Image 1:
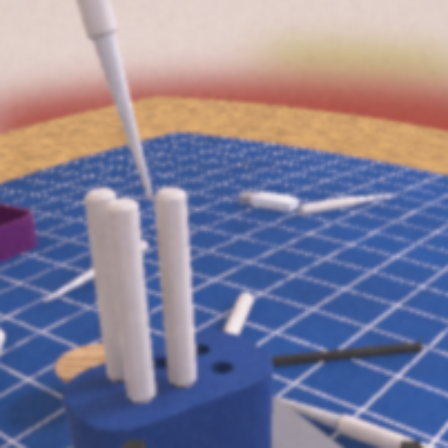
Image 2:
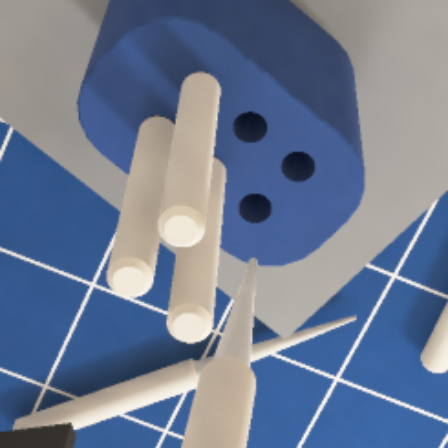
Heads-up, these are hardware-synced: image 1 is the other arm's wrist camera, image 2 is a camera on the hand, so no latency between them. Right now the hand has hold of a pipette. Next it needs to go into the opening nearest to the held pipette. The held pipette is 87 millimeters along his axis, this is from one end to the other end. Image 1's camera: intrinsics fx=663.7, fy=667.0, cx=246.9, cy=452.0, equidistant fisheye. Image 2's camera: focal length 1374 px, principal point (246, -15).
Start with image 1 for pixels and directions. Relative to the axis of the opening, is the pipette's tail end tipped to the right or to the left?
left

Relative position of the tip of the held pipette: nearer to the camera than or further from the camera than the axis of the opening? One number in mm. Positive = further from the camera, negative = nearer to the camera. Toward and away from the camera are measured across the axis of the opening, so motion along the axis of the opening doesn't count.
1.3

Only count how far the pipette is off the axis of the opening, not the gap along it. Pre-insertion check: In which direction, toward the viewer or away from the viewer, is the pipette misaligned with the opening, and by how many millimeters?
Away from the viewer, 1.3 mm
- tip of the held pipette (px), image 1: (151, 199)
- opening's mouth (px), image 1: (161, 362)
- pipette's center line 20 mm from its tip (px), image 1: (127, 118)
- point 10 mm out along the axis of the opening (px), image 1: (157, 328)
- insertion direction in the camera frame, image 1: [0.01, 0.79, 0.62]
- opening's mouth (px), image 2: (250, 127)
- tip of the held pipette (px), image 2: (253, 260)
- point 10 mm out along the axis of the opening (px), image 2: (248, 154)
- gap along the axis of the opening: 42.8 mm
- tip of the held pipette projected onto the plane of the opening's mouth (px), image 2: (259, 129)
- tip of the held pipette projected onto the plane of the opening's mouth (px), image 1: (164, 359)

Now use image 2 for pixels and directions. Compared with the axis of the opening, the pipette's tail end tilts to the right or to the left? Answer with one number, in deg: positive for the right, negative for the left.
-3
